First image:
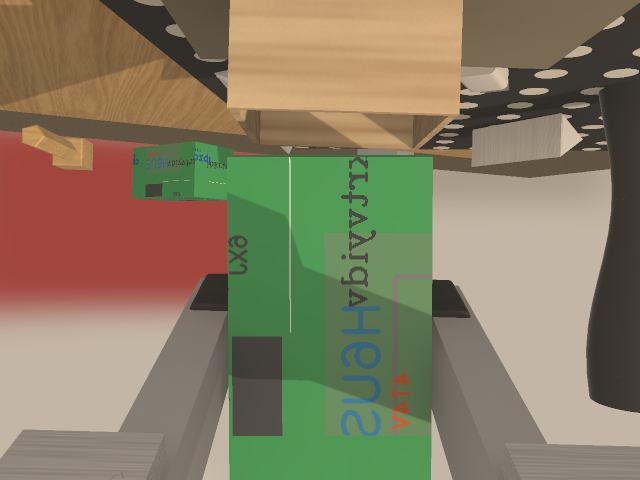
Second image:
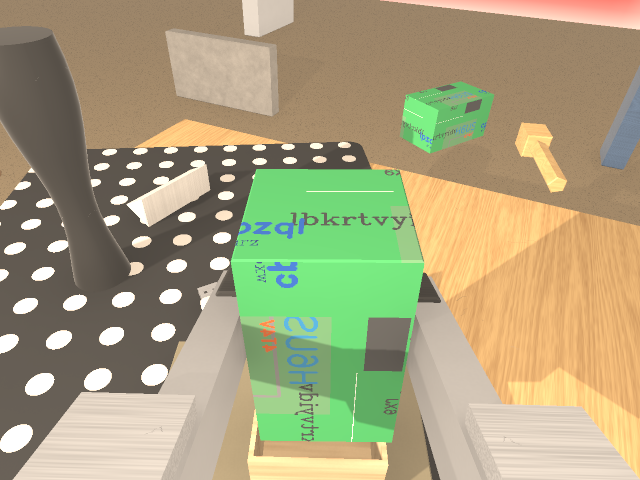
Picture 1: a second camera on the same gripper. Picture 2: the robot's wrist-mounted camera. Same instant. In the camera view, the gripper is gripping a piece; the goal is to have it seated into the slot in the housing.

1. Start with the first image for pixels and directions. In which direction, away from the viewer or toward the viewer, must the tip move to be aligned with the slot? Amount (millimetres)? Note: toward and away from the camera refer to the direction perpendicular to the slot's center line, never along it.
0.8 mm toward
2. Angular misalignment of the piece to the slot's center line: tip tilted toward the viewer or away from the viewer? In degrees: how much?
1 degree toward
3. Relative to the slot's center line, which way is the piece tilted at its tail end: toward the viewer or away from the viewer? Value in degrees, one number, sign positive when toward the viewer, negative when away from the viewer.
-1
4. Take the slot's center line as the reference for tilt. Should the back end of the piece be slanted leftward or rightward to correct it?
It should be slanted leftward.
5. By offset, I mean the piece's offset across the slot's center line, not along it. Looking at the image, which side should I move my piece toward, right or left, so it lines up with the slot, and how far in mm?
Right, 2.5 mm
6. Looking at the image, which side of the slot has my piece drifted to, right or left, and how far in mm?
Left, 2.5 mm
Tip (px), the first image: [328, 165]
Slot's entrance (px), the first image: [339, 132]
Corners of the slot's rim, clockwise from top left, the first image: [237, 109], [448, 115], [412, 149], [259, 144]
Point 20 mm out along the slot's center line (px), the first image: [336, 213]
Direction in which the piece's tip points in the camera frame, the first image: [0.00, -1.00, -0.04]
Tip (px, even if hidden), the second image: [326, 385]
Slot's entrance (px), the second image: [319, 399]
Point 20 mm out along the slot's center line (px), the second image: [320, 367]
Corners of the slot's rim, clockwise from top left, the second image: [267, 350], [372, 353], [382, 459], [253, 456]
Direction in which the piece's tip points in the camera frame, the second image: [0.00, 0.80, 0.60]
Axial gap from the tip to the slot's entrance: 8.1 mm
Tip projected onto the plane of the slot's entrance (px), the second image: [325, 397]
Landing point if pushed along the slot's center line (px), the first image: [329, 132]
